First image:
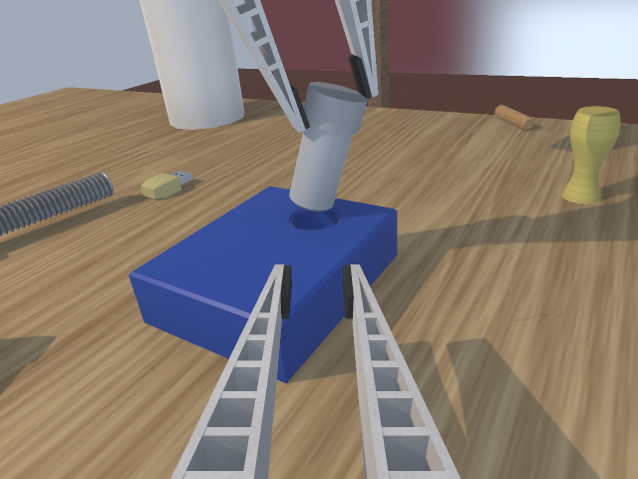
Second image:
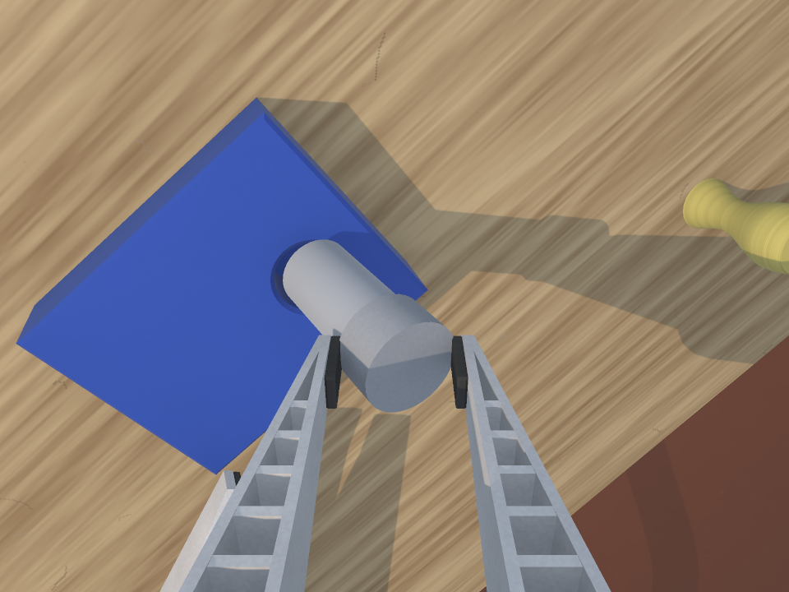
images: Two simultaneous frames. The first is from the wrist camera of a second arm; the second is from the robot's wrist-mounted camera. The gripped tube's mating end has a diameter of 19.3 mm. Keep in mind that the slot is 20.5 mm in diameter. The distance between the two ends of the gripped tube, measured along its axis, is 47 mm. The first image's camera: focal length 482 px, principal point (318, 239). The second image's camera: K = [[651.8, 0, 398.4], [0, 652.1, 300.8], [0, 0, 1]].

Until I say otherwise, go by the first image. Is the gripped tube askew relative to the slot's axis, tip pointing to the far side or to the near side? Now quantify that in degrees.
Far side, 2°
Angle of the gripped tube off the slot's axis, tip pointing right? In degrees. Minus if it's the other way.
-18
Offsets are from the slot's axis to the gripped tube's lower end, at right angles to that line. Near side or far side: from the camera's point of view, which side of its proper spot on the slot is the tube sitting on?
Far side
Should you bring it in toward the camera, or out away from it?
In toward the camera
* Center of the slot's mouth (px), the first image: (315, 217)
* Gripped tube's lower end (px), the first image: (310, 201)
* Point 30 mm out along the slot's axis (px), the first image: (308, 149)
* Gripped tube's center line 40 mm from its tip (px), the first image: (333, 110)
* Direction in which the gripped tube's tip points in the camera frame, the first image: [-0.23, 0.84, 0.49]
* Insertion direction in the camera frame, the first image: [0.08, 0.87, 0.49]
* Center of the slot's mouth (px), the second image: (312, 278)
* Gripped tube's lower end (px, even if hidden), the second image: (314, 271)
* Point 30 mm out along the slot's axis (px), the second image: (332, 329)
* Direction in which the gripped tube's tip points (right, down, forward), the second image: [-0.53, -0.48, 0.70]
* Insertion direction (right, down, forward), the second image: [-0.27, -0.43, 0.86]
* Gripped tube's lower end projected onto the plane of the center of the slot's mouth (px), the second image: (311, 263)
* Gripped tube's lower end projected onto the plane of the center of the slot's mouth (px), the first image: (312, 212)
